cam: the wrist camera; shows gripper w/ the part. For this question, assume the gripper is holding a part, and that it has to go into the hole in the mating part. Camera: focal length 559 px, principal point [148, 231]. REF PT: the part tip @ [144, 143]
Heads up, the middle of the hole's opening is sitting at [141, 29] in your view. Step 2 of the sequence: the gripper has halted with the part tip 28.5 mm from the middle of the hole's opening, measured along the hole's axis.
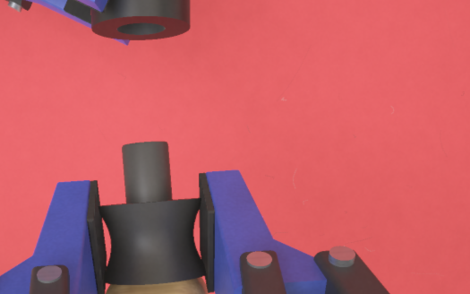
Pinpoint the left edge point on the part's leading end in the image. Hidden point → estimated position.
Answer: [122, 145]

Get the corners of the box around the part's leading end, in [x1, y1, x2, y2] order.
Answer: [122, 141, 167, 146]

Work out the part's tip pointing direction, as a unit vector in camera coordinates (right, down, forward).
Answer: [-0.08, -1.00, -0.06]

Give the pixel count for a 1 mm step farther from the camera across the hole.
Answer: 1.0

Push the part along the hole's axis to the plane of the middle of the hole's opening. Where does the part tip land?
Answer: [142, 24]

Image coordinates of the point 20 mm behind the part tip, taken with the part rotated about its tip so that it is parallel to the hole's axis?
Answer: [146, 224]

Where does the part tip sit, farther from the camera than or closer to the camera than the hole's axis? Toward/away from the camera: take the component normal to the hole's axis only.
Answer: closer

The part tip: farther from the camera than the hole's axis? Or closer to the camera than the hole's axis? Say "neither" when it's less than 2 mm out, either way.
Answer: closer

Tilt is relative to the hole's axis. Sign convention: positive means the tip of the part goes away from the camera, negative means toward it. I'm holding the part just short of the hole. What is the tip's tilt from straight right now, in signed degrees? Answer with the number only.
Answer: 3

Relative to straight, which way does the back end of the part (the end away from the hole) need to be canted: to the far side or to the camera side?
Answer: Far side
